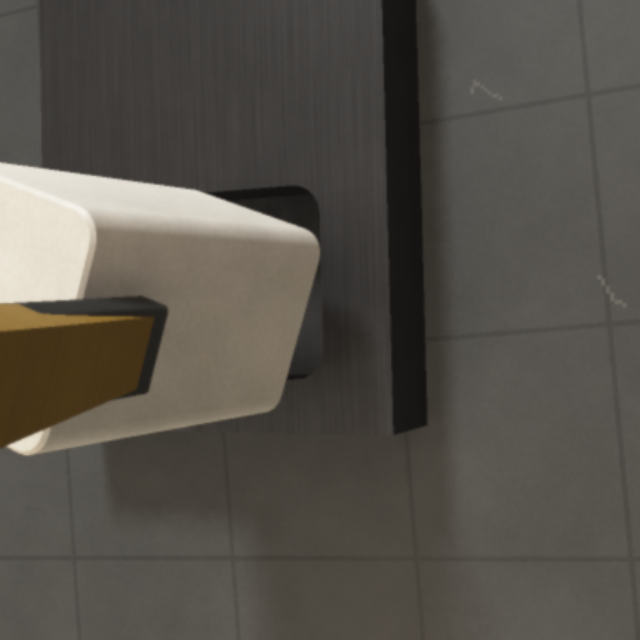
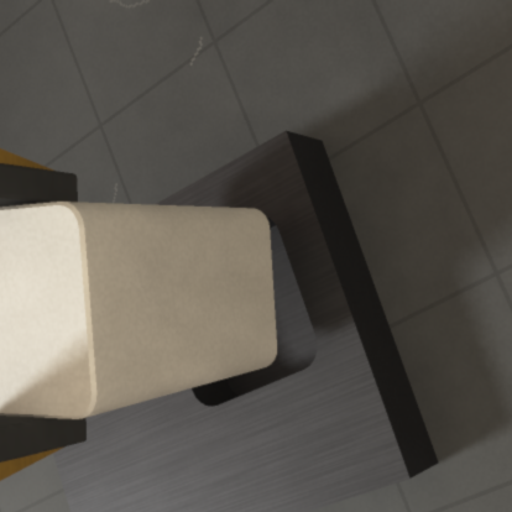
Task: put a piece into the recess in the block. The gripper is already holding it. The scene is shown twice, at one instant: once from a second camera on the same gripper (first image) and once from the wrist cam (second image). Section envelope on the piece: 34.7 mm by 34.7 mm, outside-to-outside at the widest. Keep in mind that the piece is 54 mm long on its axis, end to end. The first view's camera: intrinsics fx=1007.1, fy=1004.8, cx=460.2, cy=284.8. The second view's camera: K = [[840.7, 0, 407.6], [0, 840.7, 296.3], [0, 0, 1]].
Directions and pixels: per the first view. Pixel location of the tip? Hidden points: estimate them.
[227, 298]
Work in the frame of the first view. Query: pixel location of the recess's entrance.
[237, 284]
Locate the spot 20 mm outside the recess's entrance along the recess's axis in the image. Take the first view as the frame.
[173, 282]
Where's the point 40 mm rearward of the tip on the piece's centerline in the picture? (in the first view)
[59, 300]
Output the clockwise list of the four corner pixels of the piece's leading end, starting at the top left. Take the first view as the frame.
[181, 188], [323, 238], [275, 415], [138, 353]
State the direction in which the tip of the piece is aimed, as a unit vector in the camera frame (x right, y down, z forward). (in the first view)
[0.42, 0.01, 0.91]
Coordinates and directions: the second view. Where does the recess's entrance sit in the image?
[234, 312]
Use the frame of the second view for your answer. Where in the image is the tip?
[208, 289]
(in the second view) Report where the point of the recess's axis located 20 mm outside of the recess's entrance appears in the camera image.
[177, 316]
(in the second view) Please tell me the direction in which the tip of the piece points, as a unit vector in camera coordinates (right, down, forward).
[0.39, -0.08, 0.92]
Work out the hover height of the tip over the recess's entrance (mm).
11 mm
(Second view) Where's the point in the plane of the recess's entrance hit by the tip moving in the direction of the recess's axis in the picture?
[237, 288]
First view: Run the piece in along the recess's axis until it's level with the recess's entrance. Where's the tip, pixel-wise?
[259, 298]
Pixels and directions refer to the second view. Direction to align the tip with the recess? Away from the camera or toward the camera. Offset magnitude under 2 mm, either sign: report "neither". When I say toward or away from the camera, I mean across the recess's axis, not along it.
neither
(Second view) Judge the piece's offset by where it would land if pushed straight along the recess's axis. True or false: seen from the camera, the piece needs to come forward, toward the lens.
False
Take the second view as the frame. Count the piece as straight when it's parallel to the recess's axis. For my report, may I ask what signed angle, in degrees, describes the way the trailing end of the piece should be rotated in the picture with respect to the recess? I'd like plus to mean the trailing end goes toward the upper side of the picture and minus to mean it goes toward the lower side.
+2.8°
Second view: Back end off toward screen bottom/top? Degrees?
Toward screen bottom, 2.8°
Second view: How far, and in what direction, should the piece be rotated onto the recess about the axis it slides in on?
20.0 degrees counterclockwise
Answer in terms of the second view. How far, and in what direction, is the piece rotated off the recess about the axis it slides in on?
20.0 degrees clockwise
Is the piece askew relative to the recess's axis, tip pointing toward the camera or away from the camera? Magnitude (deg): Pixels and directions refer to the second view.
away, 1.4 degrees
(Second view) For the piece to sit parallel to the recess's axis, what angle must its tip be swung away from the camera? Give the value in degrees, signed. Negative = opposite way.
-1.4
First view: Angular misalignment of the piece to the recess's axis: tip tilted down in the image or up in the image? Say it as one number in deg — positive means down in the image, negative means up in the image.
-0.5
